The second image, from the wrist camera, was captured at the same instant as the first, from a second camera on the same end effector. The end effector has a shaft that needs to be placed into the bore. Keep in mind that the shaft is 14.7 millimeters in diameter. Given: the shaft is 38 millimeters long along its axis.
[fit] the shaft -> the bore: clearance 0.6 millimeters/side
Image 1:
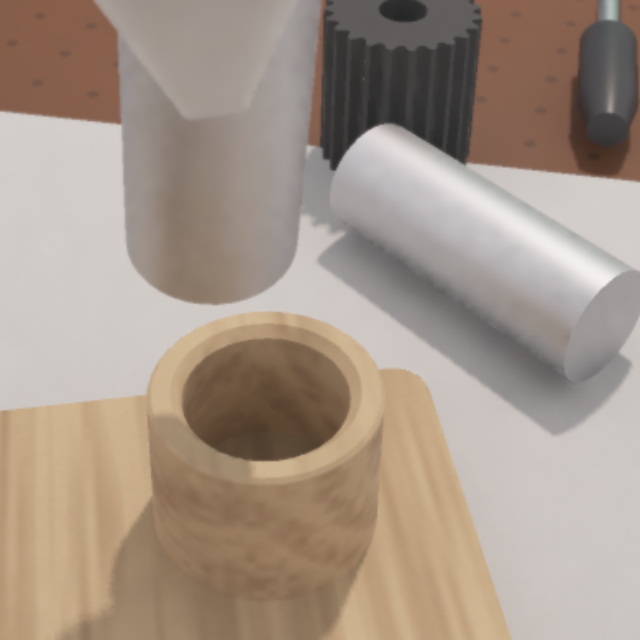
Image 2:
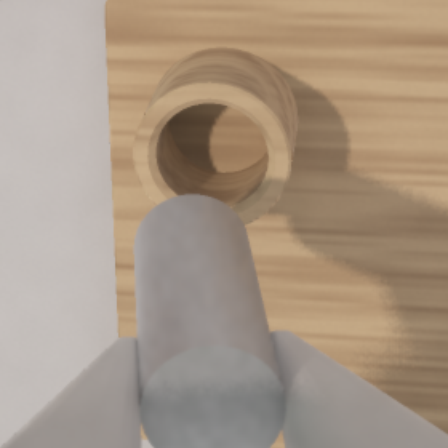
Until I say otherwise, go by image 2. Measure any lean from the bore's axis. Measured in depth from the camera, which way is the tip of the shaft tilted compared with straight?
Away from the camera

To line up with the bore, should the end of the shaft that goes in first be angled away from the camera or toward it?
toward

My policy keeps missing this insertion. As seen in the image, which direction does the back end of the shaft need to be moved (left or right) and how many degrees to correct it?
Left, 10 degrees

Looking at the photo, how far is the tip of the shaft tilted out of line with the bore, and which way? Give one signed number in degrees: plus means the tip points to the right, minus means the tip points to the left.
-10°

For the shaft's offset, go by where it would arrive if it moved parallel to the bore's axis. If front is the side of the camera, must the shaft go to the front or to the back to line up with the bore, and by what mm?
To the front, 4.5 mm.

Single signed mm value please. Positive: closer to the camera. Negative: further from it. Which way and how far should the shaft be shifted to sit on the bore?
4.5

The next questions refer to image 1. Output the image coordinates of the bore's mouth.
(266, 388)

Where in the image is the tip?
(212, 236)

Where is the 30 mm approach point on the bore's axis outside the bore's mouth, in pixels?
(266, 121)

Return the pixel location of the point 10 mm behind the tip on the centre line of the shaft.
(214, 155)

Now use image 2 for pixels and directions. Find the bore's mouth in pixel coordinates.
(211, 159)

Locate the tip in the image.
(191, 247)

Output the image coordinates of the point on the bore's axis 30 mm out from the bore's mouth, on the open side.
(181, 256)

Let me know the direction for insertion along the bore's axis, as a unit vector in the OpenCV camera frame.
[0.17, -0.34, 0.92]

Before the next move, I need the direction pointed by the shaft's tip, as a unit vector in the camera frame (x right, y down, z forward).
[-0.01, -0.32, 0.95]

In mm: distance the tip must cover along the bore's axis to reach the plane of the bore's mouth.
18.3 mm

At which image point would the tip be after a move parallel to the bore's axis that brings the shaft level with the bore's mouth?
(208, 189)

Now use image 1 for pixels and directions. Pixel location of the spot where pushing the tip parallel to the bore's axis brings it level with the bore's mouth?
(216, 391)

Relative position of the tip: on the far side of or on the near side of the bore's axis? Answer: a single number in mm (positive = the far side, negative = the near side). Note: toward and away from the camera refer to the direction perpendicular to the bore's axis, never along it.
-0.1
